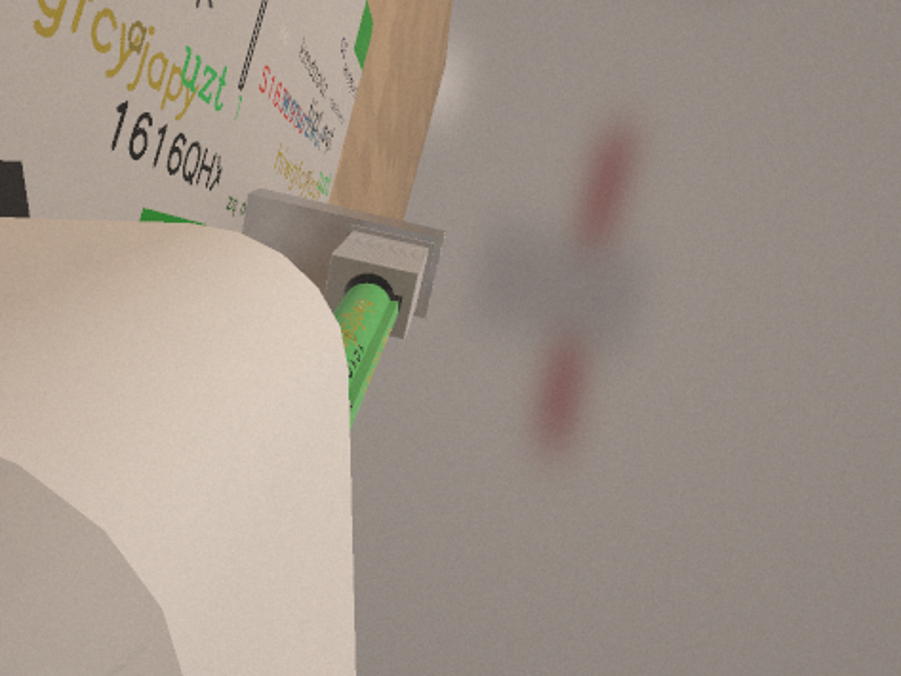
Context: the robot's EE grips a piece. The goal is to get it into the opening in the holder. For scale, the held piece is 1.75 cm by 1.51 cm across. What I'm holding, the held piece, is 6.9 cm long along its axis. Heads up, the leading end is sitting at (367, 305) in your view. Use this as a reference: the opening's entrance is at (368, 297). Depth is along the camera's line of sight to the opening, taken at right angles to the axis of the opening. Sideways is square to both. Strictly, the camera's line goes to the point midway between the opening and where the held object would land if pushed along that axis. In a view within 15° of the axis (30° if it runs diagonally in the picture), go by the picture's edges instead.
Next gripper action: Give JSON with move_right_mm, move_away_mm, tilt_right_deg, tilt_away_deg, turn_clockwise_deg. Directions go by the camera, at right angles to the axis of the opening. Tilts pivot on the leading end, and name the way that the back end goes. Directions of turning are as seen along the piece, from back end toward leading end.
{"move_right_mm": -0.9, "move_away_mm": 1.5, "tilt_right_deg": 0, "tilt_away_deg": 0, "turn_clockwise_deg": 12}
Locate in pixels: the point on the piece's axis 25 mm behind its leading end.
(349, 336)
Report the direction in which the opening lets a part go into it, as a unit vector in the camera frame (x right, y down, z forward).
[-0.02, -0.24, 0.97]
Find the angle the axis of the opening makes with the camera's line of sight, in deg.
22°
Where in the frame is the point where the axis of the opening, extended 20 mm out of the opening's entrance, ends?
(355, 319)
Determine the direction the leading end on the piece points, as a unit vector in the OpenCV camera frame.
[-0.02, -0.24, 0.97]
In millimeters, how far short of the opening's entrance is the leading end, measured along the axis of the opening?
10.0 mm
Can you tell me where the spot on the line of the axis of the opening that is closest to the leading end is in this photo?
(362, 308)
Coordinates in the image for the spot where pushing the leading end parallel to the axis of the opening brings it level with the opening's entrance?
(373, 295)
